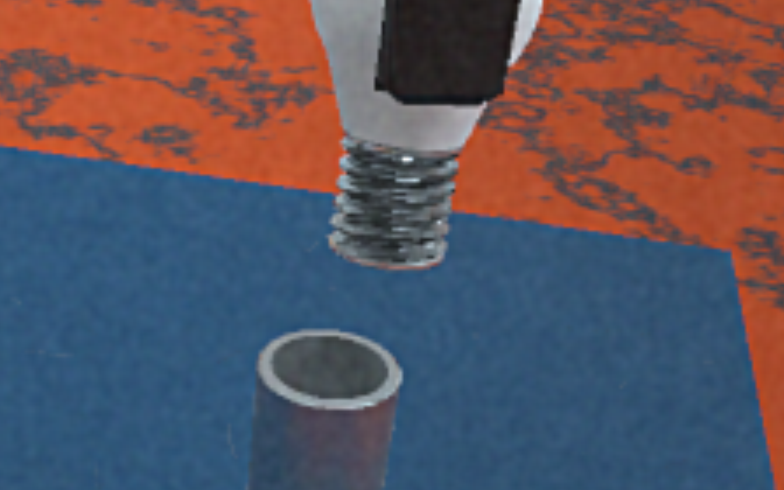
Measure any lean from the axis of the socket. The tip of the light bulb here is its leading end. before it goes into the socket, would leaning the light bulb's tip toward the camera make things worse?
yes

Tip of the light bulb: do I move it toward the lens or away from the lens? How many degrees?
Away from the lens, 9°

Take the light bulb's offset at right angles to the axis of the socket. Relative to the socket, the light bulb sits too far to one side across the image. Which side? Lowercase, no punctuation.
right

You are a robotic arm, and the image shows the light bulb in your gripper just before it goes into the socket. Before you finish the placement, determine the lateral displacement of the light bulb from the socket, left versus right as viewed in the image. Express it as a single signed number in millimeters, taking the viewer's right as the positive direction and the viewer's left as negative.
+6 mm

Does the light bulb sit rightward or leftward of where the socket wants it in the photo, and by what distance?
Rightward, 6 mm

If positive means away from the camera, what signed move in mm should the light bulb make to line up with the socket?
+4 mm
